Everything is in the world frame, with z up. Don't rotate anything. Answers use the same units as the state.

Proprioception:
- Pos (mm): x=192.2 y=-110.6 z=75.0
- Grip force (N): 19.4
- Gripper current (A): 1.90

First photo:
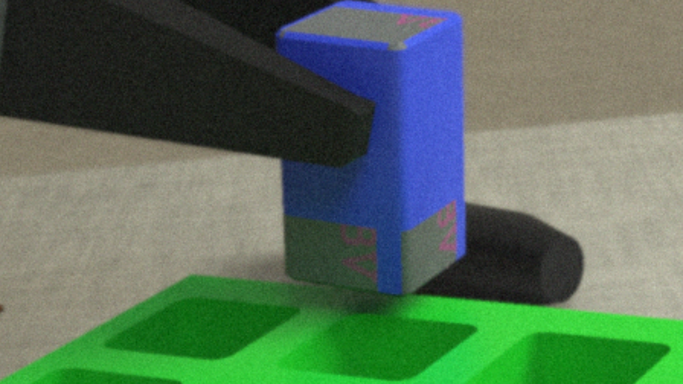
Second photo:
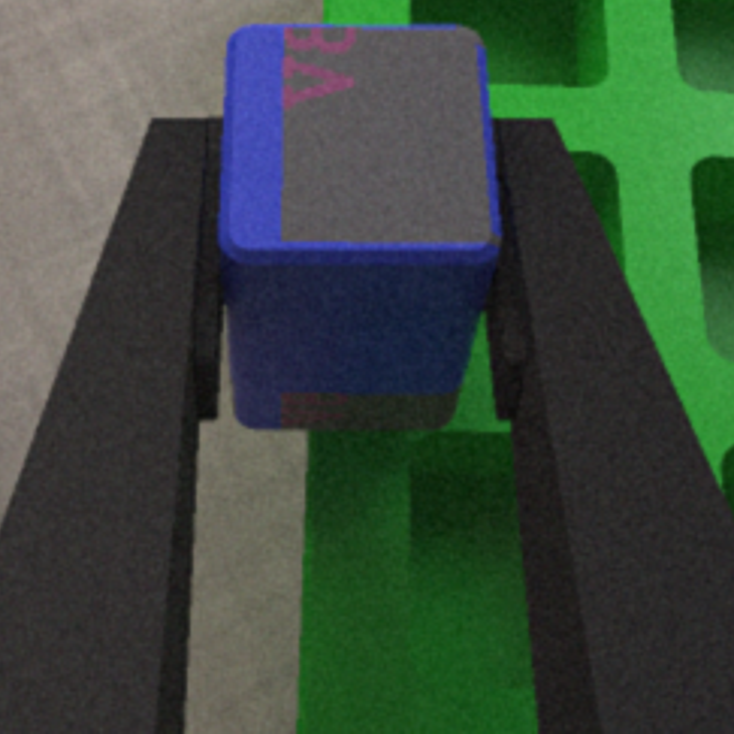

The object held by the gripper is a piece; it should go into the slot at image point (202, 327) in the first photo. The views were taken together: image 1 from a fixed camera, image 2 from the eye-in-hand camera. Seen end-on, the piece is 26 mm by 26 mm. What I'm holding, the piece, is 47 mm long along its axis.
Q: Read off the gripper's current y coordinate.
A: -110.6
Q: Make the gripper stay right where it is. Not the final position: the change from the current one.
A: x=0.0 y=0.0 z=0.0
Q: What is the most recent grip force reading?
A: 19.4 N
